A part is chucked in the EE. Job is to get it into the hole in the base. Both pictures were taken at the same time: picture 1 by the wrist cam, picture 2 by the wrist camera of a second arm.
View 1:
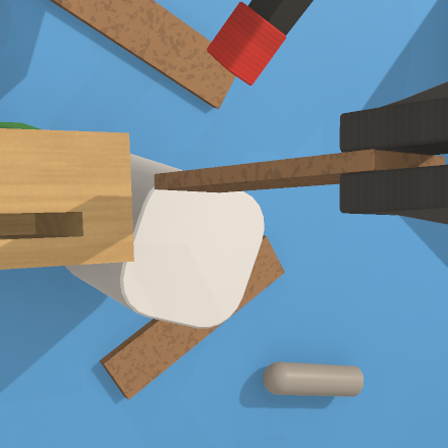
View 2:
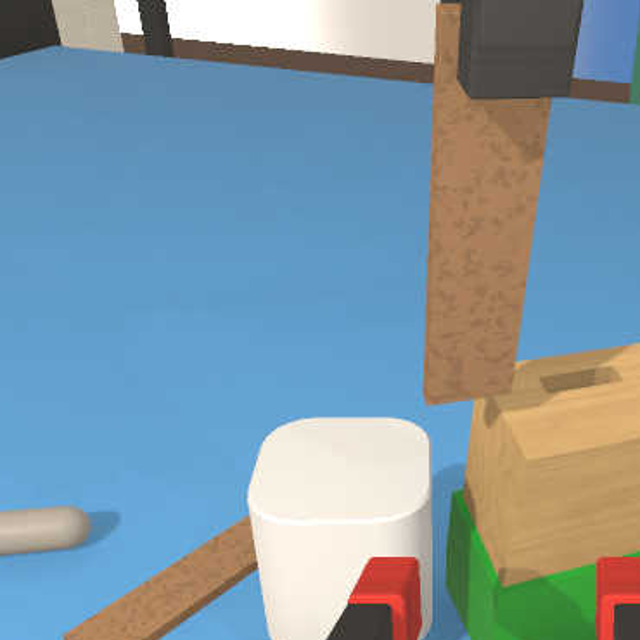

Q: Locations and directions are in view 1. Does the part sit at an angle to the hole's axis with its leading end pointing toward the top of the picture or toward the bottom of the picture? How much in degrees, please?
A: down, 1°
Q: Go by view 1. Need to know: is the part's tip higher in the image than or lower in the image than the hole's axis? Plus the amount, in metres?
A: higher, 0.0091 m
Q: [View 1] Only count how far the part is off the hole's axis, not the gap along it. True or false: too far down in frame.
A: False
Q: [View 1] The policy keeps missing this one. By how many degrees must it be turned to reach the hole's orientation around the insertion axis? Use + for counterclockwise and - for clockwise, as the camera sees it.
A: 3°
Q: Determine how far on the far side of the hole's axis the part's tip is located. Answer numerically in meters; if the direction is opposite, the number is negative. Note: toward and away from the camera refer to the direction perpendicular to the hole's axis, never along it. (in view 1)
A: 0.0332
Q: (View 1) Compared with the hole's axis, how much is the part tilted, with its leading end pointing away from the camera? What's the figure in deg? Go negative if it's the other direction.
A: -2
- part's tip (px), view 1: (187, 183)
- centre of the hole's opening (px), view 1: (40, 225)
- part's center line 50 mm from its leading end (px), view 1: (313, 172)
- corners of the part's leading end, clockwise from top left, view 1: (153, 174), (219, 178), (219, 192), (153, 189)
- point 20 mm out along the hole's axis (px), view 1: (74, 226)
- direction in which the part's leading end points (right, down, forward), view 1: [-0.66, -0.03, 0.75]
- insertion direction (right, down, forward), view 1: [-0.64, -0.05, 0.77]
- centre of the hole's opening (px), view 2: (581, 379)
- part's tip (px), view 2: (467, 394)
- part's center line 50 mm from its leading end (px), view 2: (485, 182)
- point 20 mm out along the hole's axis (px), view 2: (596, 312)
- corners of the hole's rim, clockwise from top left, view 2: (537, 377), (613, 365), (623, 380), (547, 393)
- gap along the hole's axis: 0.0101 m
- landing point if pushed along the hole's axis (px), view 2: (463, 428)
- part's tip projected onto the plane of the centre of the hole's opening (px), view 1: (167, 184)
